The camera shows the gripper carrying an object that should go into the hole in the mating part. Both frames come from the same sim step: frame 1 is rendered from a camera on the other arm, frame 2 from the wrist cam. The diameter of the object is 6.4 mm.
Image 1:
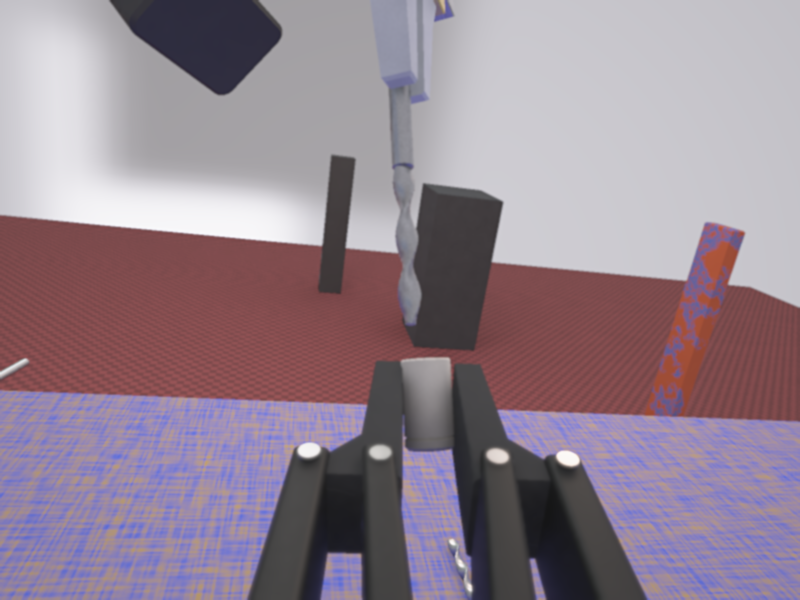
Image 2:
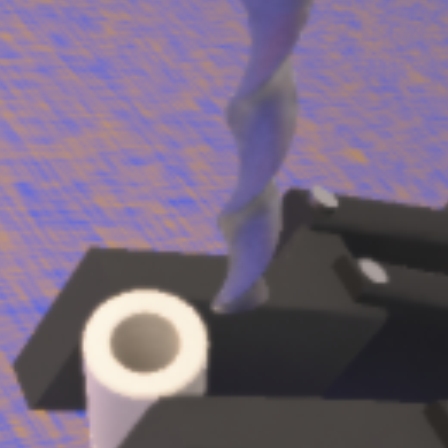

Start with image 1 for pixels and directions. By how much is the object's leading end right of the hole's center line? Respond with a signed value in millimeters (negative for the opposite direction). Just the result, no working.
-3.5

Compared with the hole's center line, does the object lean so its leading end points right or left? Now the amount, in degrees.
0°

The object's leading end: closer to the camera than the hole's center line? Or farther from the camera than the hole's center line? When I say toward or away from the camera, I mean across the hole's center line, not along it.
Closer

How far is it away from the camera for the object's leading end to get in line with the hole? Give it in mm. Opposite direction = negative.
+9.3
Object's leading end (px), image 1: (410, 324)
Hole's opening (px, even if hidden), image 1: (425, 359)
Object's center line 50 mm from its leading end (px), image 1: (402, 151)
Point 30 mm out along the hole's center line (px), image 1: (419, 257)
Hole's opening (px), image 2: (145, 341)
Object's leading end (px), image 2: (239, 300)
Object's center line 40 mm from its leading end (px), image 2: (269, 32)
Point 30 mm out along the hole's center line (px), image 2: (145, 176)
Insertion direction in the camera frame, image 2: [0.00, 0.59, 0.81]
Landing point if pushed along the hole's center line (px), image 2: (234, 344)
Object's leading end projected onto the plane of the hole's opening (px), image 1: (412, 358)

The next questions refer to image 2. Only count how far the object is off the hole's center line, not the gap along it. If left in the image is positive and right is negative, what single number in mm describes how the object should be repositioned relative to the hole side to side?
+10.0 mm

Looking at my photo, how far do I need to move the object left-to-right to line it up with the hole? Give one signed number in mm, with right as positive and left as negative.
-10.0 mm
